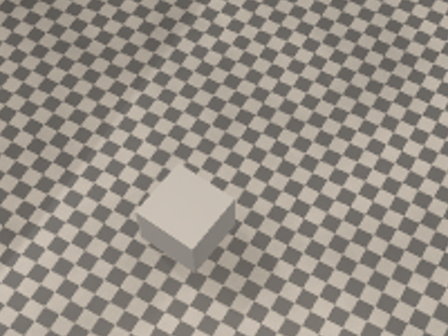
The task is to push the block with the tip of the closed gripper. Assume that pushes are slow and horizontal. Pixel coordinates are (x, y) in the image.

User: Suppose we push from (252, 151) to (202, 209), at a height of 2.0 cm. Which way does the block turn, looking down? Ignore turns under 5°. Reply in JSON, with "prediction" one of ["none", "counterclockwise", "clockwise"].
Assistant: {"prediction": "clockwise"}
